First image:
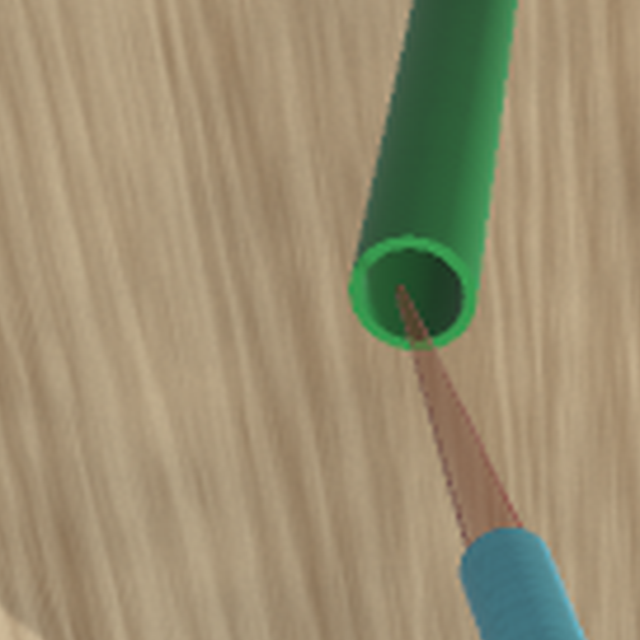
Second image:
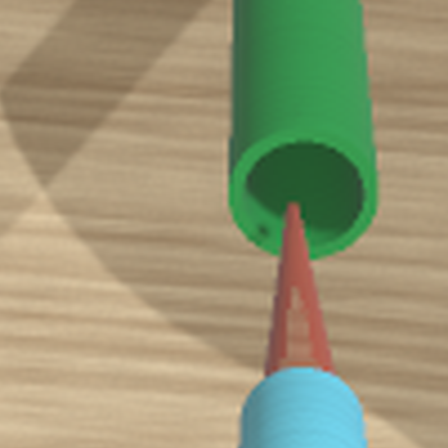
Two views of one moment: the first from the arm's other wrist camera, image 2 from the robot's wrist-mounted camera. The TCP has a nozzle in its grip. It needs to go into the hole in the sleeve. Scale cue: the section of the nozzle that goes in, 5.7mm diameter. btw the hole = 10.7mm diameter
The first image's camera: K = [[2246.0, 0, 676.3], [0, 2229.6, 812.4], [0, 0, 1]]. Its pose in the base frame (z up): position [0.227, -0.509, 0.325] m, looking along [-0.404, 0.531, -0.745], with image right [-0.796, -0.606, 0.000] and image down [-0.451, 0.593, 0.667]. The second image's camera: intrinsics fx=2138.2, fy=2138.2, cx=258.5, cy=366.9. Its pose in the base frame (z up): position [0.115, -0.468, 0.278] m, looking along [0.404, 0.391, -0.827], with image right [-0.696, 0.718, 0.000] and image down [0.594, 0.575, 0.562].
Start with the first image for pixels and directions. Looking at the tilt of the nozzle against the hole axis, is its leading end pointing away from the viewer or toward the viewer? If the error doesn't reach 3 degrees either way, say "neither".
away

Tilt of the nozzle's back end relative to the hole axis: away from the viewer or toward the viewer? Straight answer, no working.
toward

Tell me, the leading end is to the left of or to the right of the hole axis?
left

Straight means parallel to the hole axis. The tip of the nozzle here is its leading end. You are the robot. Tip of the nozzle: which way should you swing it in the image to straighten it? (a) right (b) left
a

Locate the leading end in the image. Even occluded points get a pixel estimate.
(399, 289)

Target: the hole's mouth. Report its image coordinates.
(413, 294)

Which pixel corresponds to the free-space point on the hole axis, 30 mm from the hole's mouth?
(385, 451)

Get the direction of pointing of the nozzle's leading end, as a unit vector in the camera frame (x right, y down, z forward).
[-0.26, -0.62, 0.74]

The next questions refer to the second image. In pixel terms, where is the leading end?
(292, 209)

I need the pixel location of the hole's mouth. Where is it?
(303, 195)

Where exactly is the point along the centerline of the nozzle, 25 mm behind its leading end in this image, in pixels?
(296, 292)

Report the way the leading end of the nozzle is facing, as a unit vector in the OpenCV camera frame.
[0.00, -0.33, 0.95]

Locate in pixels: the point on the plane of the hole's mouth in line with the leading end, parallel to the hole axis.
(292, 207)

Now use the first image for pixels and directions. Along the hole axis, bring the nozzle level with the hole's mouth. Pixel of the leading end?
(399, 287)
